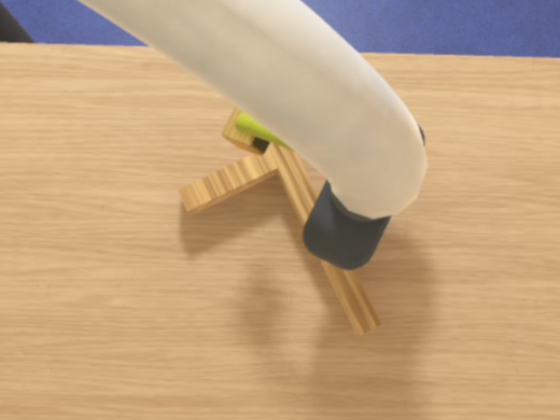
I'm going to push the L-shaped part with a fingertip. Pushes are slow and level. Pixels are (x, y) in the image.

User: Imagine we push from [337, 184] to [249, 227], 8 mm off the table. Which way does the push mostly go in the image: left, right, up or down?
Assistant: left

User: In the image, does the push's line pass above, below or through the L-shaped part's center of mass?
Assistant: Above it

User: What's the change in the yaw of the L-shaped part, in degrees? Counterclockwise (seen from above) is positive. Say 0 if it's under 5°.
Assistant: 34
